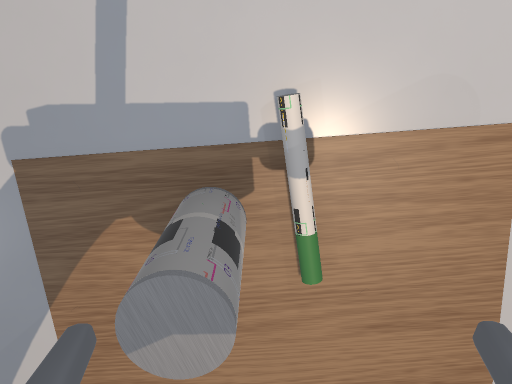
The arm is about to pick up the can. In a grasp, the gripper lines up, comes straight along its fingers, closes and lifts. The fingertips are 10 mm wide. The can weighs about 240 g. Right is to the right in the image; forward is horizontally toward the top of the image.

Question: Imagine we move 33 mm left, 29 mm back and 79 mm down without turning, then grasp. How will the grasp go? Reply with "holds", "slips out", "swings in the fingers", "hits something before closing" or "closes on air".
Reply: holds

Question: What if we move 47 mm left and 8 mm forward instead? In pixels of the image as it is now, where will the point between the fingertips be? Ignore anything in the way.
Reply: (117, 305)

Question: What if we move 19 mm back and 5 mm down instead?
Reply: (281, 373)

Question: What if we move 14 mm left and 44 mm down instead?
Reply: (241, 261)

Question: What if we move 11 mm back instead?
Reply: (283, 364)
